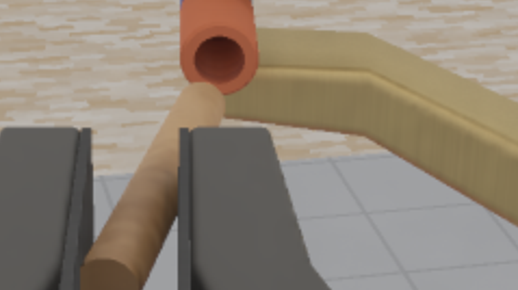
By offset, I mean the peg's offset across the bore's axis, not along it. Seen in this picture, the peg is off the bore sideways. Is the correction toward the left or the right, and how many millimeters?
Toward the right, 2 mm

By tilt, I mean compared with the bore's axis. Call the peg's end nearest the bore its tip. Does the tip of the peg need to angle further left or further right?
Further left

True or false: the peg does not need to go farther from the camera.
True

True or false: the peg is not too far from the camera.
False

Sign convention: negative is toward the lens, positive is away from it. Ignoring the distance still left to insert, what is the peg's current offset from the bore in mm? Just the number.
2

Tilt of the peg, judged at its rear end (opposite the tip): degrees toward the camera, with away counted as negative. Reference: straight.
5°

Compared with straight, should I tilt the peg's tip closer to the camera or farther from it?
Closer to the camera.
